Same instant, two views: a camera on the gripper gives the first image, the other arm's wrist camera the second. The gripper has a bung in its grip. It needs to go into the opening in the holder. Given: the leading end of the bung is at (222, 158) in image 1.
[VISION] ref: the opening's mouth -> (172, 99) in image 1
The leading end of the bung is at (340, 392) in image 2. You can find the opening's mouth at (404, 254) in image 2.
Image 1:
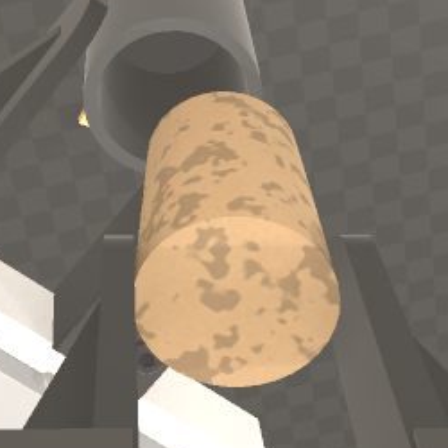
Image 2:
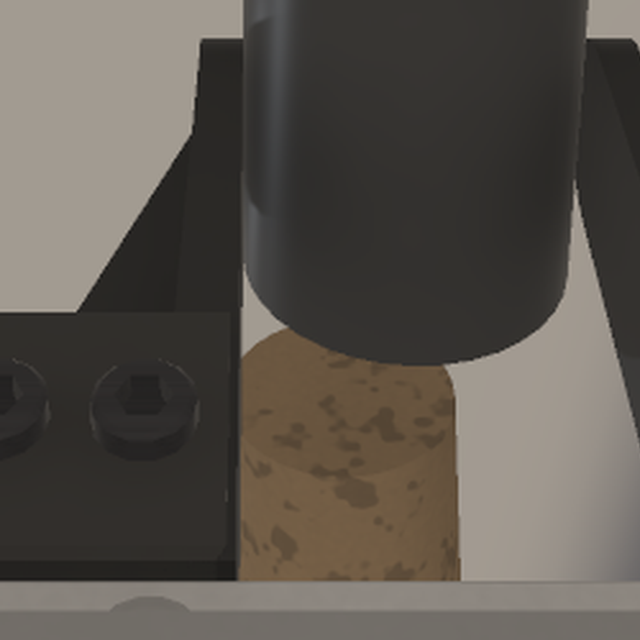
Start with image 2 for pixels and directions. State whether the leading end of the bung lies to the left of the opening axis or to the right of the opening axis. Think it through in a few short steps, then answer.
Leading end at (340, 392), opening at (404, 254)
Gap along the axis ≈ 17.2 mm
Pushed straight in, it lands at (344, 226)
Its miss has a component of 60.1 px to the left
Scale that way ≈ 12.15 px/mm
Offset = 60.1 / 12.15 = 4.9 mm
=> Left
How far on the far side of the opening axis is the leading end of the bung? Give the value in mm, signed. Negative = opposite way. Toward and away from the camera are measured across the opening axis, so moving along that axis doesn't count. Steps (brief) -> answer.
Image 2: leading end at (340, 392), opening at (404, 254)
Image 1: leading end at (222, 158), opening at (172, 99)
Let g be the gap along the axis, d the offset away from image 2's camera, and s the offset to the right in image 2
s ≈ -4.9 mm
In image 2 it looks 11.8 mm out along the axis: 0.8 g - 0.6 d - 0.01 s = 11.8
In image 1 it looks 6.0 mm across the axis (right is positive): 0.59 d - 0.81 s = 6.0
Solving: g = 17.3 mm, d = 3.4 mm
=> 3.4
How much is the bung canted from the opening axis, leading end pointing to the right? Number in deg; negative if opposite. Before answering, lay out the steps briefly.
Leading end at (340, 392)
20 mm back along its center line: (341, 574)
If it were straight, that would be at (336, 571)
The difference has a component of 5.3 px to the right
At about 11.04 px/mm, that's 5.3 / 11.04 = 0.5 mm
Its back end leans asin(0.5 / 20) = 1° that way, so its leading end points to the left
=> -1
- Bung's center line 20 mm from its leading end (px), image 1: (230, 245)
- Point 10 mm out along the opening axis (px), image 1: (175, 133)
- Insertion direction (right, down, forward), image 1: [0.03, -0.39, 0.92]
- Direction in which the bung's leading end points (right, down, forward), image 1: [0.06, -0.38, 0.92]
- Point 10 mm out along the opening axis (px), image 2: (400, 355)
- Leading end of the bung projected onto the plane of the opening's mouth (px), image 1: (213, 98)
